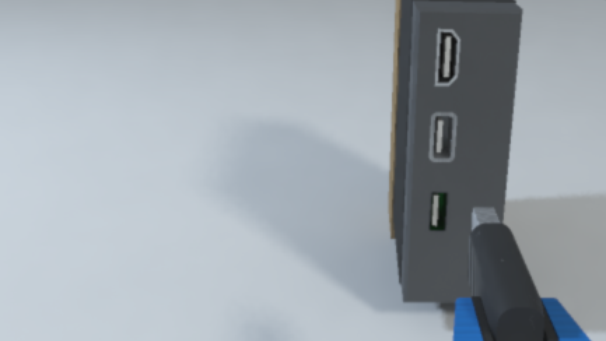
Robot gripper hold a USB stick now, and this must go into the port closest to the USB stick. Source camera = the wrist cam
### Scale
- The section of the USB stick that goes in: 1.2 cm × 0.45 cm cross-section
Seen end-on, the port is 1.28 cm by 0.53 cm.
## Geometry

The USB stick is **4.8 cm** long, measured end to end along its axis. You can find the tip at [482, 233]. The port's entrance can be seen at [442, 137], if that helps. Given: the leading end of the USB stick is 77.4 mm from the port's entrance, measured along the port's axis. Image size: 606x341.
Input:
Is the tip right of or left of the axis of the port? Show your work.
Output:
Tip at [482, 233], port at [442, 137]
Gap along the axis ≈ 77.4 mm
Pushed straight in, it lands at [448, 136]
Its miss has a component of 5.9 px right
Scale that way ≈ 3.44 px/mm
Offset = 5.9 / 3.44 = 1.7 mm
Answer: right
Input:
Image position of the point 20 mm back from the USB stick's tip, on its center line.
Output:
[495, 272]
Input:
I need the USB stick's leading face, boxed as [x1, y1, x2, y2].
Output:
[470, 207, 494, 259]
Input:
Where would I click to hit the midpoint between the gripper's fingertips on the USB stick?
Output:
[504, 307]
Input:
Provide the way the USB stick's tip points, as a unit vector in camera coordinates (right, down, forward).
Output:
[0.00, -0.40, 0.92]
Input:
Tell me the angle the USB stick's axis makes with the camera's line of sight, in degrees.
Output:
23
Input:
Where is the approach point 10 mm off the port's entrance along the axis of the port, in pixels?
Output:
[445, 147]
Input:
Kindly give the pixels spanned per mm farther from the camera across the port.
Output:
3.3
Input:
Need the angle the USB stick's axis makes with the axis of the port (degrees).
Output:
0
